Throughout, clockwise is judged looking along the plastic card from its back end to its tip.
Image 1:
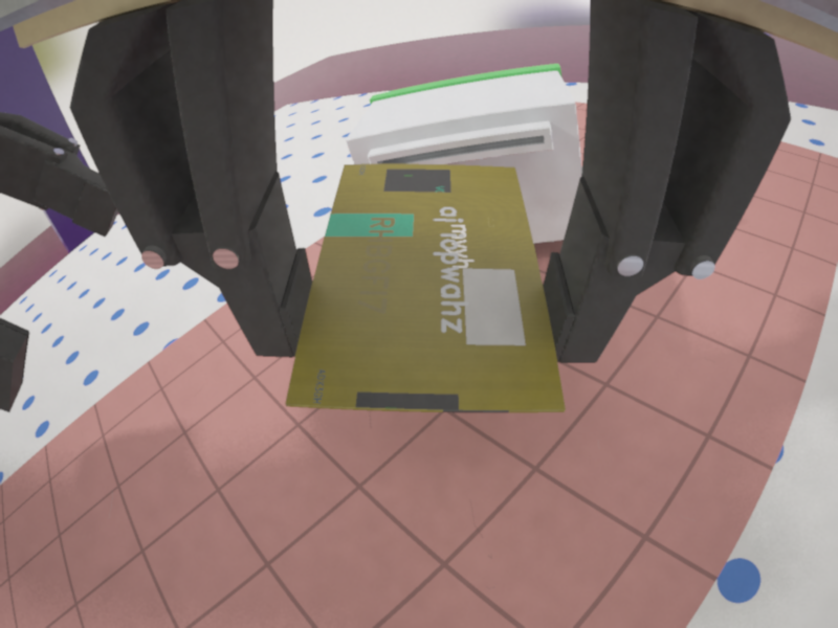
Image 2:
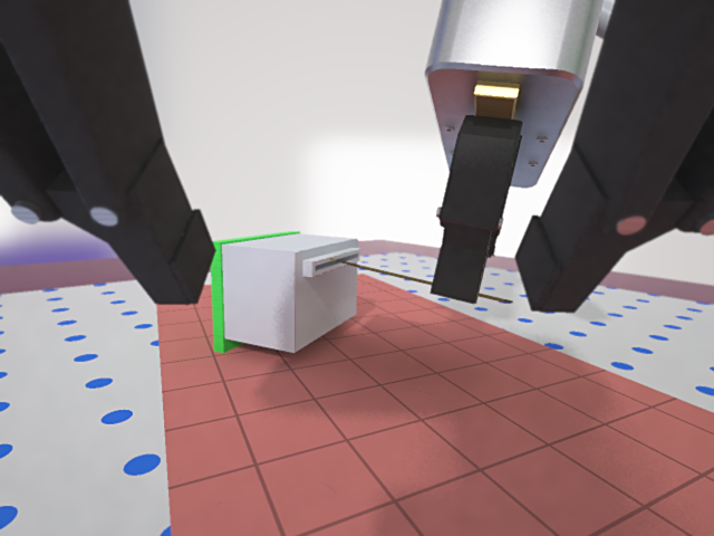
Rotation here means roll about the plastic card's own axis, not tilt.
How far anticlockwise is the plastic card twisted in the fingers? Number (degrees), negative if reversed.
0
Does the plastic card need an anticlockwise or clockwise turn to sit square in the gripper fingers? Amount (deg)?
0 degrees
